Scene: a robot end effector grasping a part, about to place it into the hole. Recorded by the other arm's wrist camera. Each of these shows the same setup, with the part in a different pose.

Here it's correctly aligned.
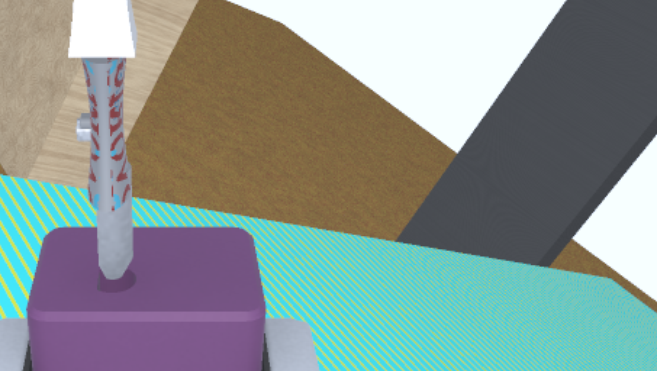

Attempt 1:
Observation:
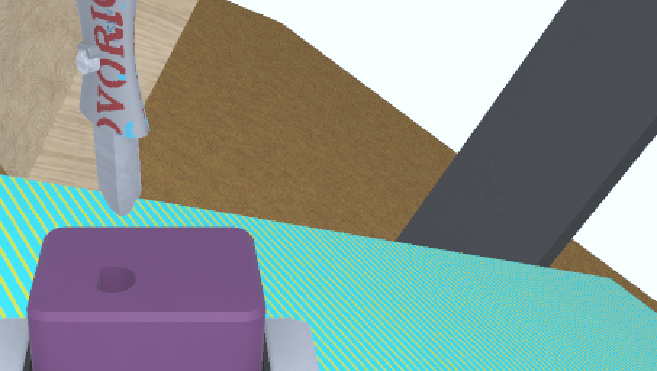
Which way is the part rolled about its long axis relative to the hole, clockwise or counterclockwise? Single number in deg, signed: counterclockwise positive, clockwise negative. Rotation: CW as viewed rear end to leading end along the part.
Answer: +35.7
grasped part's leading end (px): [120, 210]
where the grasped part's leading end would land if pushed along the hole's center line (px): [122, 282]
